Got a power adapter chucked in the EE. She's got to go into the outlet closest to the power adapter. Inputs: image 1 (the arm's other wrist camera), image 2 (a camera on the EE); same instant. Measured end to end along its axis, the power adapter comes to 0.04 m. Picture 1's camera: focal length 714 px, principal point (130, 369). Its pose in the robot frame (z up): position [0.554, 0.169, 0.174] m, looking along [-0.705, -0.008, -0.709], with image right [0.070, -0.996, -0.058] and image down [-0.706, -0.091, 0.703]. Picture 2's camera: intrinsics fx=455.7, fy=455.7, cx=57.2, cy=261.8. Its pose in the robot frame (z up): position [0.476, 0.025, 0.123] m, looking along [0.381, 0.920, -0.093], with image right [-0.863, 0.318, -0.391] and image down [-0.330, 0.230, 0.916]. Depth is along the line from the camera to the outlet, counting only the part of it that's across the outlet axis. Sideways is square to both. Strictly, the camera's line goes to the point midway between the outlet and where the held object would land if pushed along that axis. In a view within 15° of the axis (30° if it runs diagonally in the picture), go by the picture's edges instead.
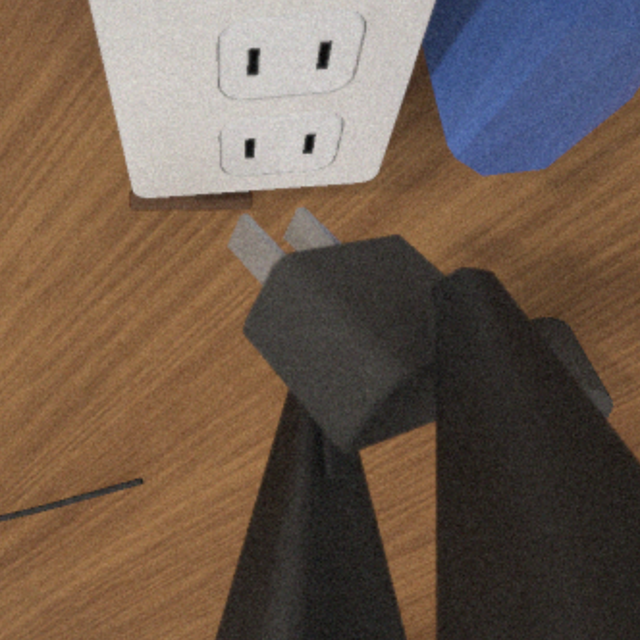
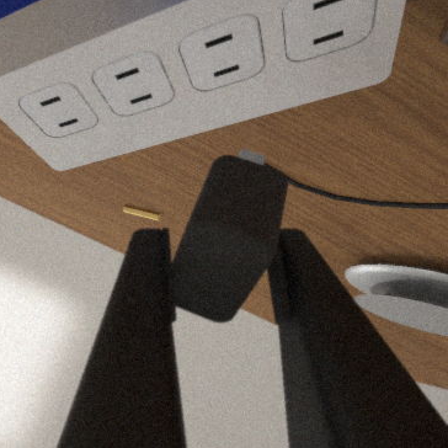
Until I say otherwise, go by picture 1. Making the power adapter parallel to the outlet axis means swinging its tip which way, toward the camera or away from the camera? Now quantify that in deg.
Toward, 9 degrees
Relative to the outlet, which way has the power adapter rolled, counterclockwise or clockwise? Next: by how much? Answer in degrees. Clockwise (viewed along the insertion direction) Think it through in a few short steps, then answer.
Across its tip, its midline runs from (258, 239) to (272, 209)
Matched to the outlet, that would run from (265, 237) to (264, 212)
So it's rolled about 28° clockwise
Answer: Clockwise, 28 degrees
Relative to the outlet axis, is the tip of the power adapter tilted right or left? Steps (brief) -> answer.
Tip at (265, 225)
30 mm back along its center line: (383, 346)
If it were straight, that would be at (276, 394)
The difference has a component of 109.0 px right
At about 6.85 px/mm, that's 109.0 / 6.85 = 15.9 mm
Its rear end leans asin(15.9 / 30) = 32° that way, so its tip points left
Answer: Left
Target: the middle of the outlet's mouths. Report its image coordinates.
(288, 59)
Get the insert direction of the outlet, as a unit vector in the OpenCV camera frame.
[0.00, -0.95, 0.33]
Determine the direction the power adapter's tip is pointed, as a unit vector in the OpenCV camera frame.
[-0.48, -0.71, 0.52]
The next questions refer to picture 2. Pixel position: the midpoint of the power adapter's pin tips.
(242, 173)
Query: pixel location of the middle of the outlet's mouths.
(222, 56)
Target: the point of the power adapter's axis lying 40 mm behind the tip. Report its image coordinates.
(211, 276)
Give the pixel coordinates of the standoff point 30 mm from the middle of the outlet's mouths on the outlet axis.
(236, 148)
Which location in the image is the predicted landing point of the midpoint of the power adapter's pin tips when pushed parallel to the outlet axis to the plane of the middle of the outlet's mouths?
(227, 70)
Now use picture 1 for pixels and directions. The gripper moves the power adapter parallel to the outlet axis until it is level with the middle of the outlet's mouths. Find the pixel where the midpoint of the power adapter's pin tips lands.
(253, 63)
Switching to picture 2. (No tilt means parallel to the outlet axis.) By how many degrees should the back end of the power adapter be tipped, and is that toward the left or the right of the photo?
13°, toward the right.
